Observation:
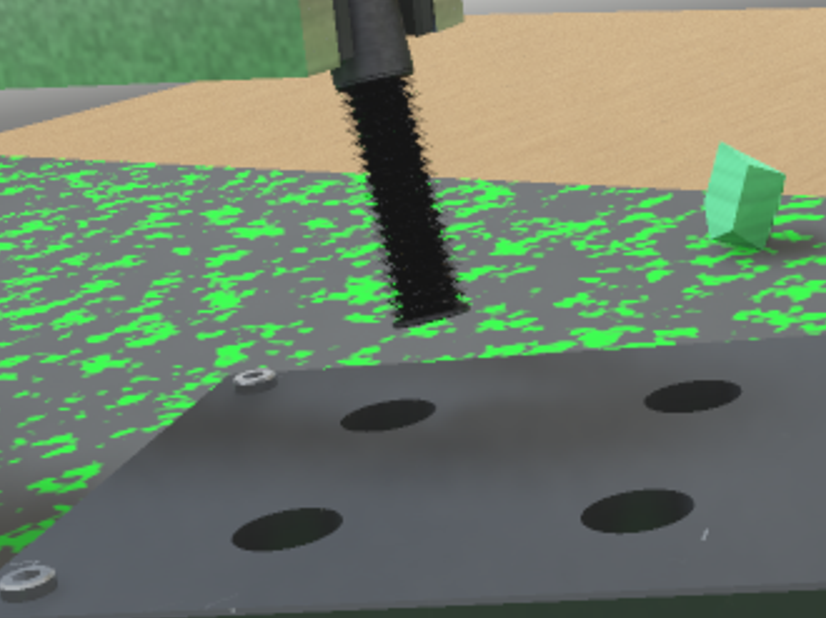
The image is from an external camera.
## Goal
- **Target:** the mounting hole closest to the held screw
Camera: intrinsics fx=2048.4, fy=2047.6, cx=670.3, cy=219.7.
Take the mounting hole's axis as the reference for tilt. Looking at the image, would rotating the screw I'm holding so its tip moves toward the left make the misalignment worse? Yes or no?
No
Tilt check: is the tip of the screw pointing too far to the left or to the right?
right
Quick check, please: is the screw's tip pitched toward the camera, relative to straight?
Yes
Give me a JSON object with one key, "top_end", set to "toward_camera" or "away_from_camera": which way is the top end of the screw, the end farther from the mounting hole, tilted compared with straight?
{"top_end": "away_from_camera"}
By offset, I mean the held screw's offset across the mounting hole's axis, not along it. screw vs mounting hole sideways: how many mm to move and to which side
6 mm, left
